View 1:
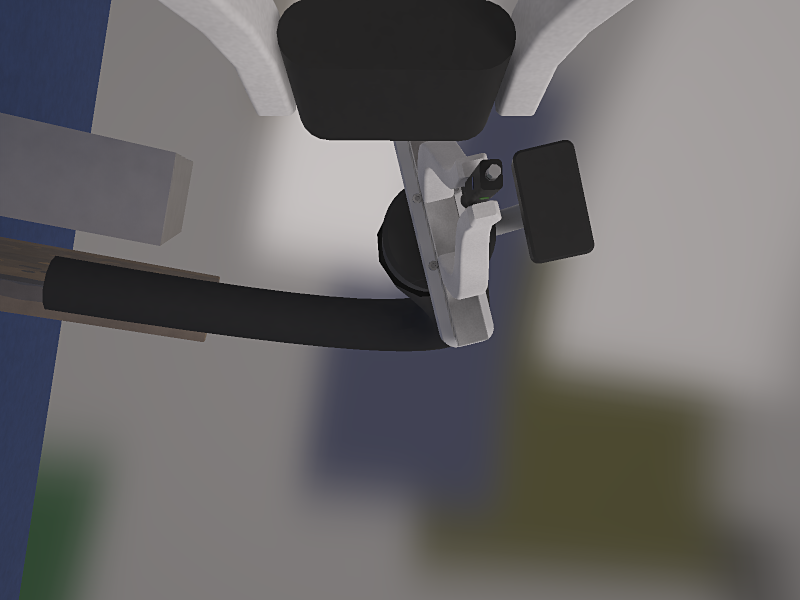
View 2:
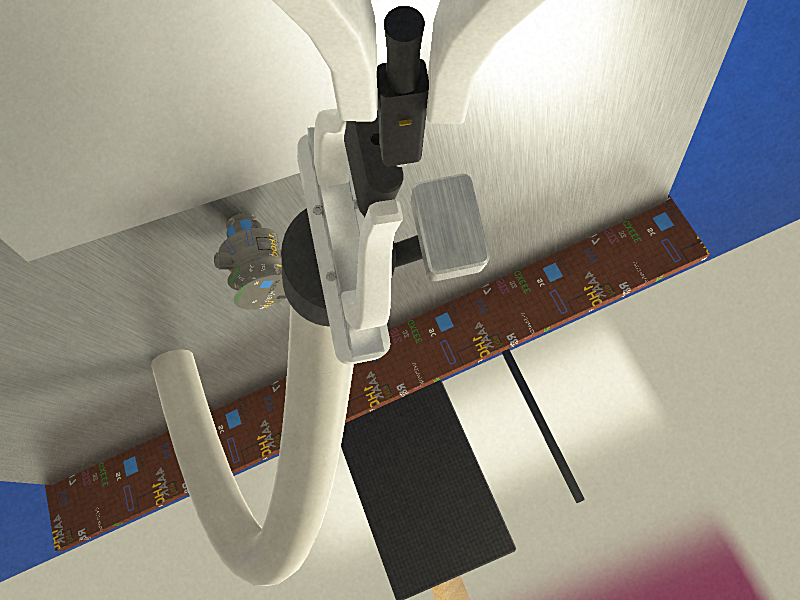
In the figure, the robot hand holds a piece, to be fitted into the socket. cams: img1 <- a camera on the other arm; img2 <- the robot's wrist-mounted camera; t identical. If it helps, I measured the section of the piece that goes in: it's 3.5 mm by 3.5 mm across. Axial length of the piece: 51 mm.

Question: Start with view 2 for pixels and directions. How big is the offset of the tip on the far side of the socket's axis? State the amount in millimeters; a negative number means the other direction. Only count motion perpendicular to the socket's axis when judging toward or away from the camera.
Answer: -27.6
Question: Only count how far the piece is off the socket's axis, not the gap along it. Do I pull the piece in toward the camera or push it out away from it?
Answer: Push it out away from the camera, 27.6 mm.
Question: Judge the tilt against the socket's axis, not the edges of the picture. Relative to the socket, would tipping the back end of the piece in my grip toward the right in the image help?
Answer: Yes
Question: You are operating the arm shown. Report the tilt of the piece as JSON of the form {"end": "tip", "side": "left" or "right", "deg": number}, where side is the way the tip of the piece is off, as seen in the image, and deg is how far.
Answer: {"end": "tip", "side": "right", "deg": 8}
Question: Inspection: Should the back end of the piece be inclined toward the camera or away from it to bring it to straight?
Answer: The back end should be inclined 4° away from the camera.
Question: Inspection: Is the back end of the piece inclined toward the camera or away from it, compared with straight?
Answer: The back end is inclined 4° toward the camera.
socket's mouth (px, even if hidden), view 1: (396, 112)
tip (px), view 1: (494, 170)
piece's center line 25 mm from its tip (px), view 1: (480, 187)
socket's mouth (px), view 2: (376, 139)
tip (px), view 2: (400, 159)
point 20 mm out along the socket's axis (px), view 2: (386, 107)
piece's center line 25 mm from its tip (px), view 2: (401, 107)
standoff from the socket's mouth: 48.9 mm
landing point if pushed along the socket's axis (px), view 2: (372, 226)
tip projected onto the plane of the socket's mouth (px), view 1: (538, 79)
